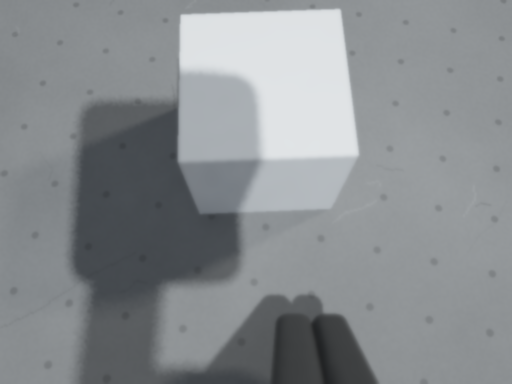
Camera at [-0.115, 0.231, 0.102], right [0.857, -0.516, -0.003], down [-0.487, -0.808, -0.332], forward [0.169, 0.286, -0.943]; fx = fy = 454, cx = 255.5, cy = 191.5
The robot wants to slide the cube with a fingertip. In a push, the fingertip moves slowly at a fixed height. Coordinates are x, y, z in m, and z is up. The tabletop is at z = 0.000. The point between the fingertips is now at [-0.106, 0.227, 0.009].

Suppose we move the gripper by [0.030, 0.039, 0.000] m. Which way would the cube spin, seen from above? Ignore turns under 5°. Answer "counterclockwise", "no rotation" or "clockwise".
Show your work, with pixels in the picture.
The push goes from [309, 347] to [323, 121].
In the picture, it goes mostly up.
The center of mass is at [263, 121]. Projected to the push's height, it's at [262, 134].
The push's line passes right of the center of mass.
Pushing up, right of the center of mass, turns it counterclockwise.
Answer: counterclockwise
